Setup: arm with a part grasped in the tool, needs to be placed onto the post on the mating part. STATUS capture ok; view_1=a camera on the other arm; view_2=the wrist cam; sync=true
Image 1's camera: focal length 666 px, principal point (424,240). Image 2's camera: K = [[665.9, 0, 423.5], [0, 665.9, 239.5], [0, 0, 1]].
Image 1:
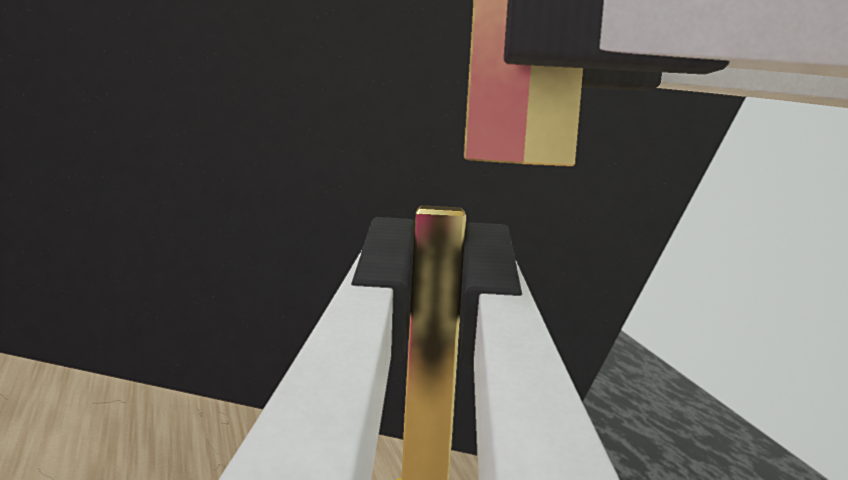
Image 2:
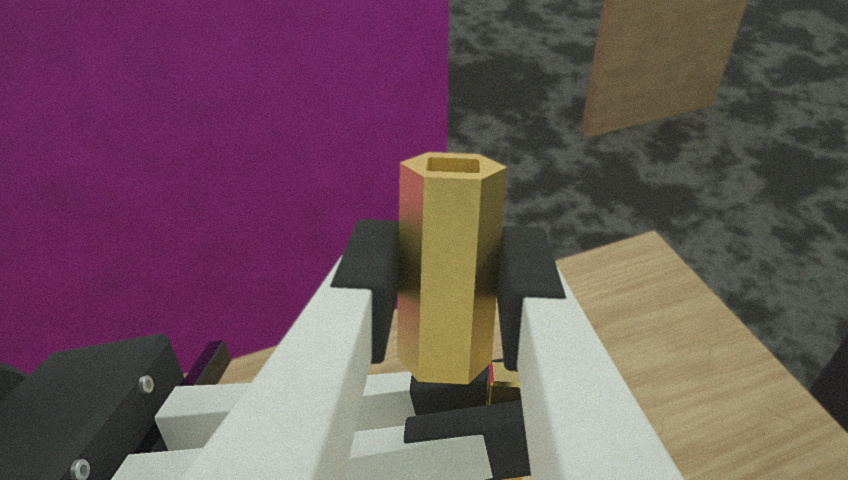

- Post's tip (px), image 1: (441,208)
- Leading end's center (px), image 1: (516,162)
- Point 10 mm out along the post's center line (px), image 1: (444,156)
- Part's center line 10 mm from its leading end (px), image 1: (521,101)
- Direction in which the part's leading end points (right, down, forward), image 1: [-0.05, 0.99, 0.14]
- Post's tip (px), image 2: (510,372)
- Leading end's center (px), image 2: (444,360)
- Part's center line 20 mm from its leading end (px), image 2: (448,274)
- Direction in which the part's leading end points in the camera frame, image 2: [-0.03, 0.93, 0.37]
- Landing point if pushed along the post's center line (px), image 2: (442,399)
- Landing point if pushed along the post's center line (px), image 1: (512,220)
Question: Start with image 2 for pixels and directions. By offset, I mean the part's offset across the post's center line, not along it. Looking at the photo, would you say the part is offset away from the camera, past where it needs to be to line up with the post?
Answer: No
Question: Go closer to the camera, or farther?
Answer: Farther.
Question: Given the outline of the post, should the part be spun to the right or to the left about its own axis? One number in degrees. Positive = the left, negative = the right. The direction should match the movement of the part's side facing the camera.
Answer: 0
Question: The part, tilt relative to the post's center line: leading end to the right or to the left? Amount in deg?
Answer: 0°
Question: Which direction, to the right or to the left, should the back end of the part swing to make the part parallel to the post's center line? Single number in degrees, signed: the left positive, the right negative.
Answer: 0
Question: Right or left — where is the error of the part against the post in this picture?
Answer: Left
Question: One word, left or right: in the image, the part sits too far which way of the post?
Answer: left
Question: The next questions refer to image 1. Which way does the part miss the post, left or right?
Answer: right
